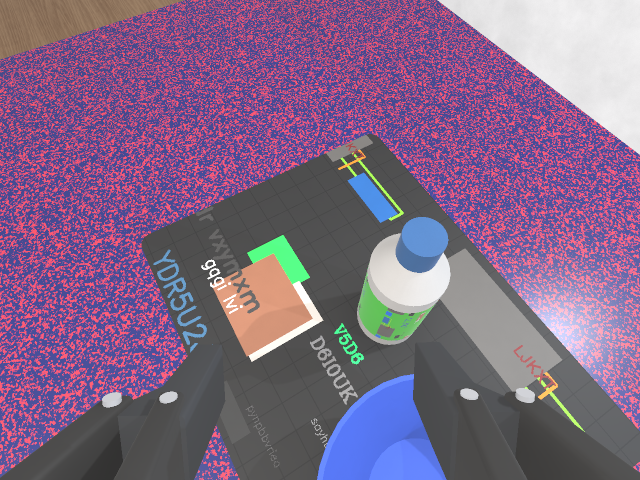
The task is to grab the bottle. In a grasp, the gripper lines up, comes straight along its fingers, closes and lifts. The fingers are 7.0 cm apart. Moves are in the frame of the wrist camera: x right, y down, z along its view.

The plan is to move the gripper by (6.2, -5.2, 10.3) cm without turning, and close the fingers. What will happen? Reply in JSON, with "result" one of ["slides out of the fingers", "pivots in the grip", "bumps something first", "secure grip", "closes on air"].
{"result": "secure grip"}
